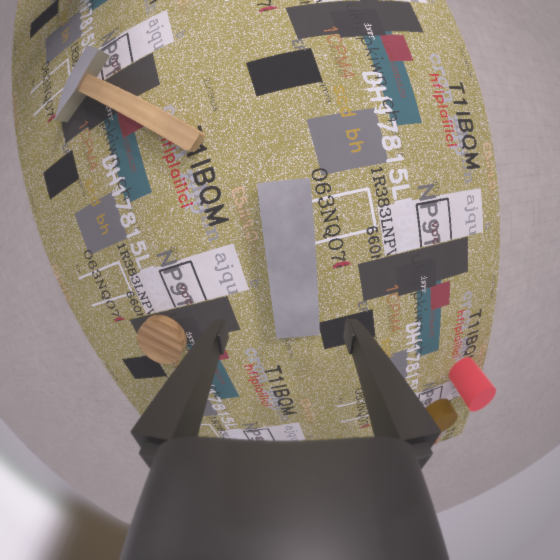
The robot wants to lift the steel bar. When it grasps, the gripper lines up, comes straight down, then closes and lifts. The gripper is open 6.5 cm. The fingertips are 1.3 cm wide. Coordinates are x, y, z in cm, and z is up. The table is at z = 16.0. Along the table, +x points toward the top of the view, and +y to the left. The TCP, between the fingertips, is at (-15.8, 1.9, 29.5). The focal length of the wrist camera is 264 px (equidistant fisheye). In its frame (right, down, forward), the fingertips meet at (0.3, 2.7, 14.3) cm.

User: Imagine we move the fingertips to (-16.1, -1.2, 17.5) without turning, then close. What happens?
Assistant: A finger hits the steel bar on the way in.

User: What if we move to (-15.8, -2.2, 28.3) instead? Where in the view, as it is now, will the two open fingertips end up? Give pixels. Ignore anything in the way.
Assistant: (300, 318) and (402, 315)

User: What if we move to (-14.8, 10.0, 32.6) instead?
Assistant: (76, 331) and (177, 341)

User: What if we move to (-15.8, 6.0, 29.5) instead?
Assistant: (161, 324) and (270, 328)

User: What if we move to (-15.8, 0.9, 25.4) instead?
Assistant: (253, 296) and (346, 295)

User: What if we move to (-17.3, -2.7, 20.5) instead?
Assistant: (301, 287) and (371, 287)

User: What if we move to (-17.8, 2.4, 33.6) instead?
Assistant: (206, 405) and (342, 407)

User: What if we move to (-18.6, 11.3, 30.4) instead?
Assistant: (100, 359) and (182, 370)

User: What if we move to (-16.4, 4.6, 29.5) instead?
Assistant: (184, 334) and (295, 336)
